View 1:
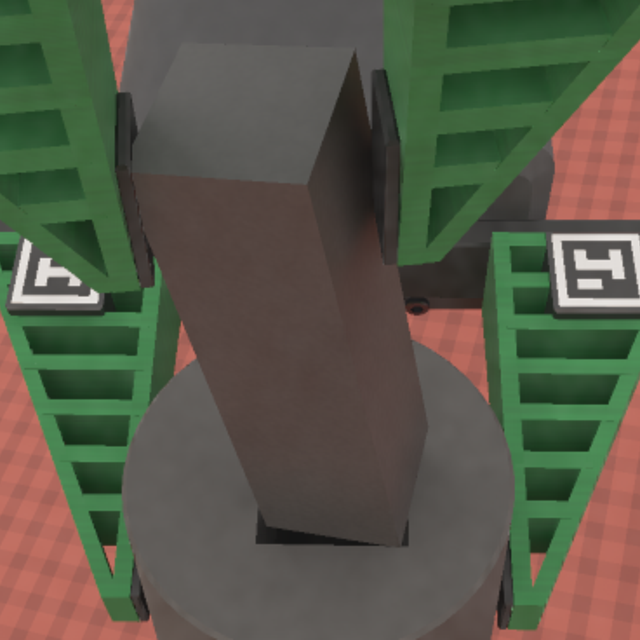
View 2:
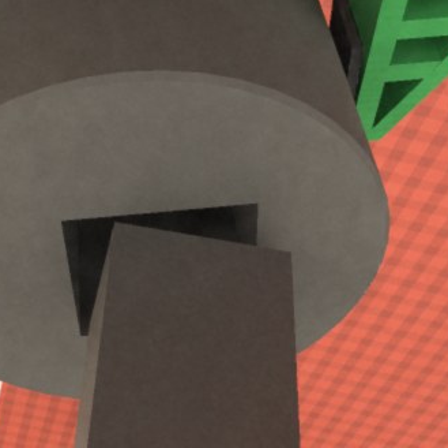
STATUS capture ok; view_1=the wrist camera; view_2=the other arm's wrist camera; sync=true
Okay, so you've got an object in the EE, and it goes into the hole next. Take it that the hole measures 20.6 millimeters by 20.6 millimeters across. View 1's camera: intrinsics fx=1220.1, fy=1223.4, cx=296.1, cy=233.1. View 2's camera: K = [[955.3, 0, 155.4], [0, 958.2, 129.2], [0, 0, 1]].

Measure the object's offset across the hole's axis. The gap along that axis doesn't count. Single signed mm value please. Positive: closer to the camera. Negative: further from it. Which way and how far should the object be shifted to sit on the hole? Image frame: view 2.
1

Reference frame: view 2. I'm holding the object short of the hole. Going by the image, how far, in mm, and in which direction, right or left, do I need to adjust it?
2 mm, left

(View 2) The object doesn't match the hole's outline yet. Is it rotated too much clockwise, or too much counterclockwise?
It's rotated too much clockwise.

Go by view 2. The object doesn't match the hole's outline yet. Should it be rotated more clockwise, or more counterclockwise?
It should be rotated more counterclockwise.

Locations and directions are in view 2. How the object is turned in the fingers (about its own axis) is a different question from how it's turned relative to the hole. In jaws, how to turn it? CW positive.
-20°

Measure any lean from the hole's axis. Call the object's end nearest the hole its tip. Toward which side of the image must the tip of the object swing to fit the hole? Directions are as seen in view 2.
Left

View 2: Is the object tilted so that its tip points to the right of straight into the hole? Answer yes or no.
yes
